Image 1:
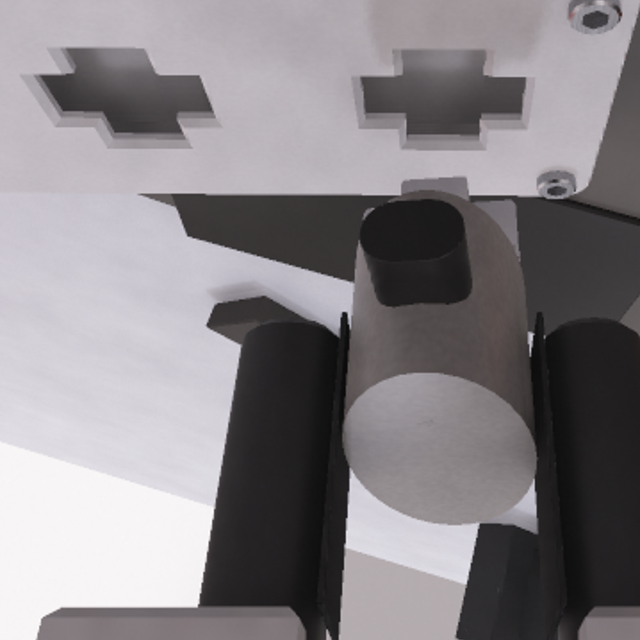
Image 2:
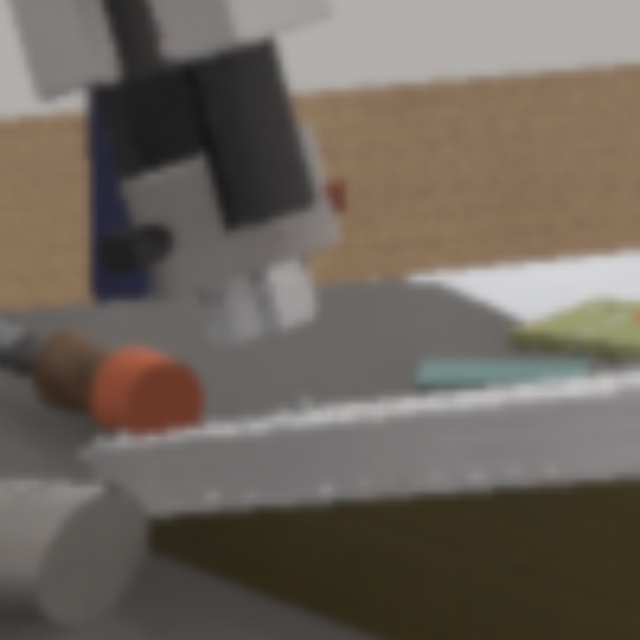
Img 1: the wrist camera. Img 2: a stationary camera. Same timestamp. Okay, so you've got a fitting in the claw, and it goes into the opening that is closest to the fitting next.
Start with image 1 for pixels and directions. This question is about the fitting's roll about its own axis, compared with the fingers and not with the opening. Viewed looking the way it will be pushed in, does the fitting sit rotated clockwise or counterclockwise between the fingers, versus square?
counterclockwise

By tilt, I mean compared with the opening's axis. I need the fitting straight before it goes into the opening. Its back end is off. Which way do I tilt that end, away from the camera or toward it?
Away from the camera.

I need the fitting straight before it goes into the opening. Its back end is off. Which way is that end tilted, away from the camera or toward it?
Toward the camera.

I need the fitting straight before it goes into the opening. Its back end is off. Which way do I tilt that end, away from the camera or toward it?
Away from the camera.

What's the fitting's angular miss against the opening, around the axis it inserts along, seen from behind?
6 degrees counterclockwise

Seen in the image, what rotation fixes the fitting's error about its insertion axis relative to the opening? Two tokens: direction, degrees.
clockwise 6

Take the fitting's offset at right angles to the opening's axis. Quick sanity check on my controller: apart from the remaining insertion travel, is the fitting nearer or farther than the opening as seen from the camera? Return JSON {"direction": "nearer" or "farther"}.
{"direction": "farther"}
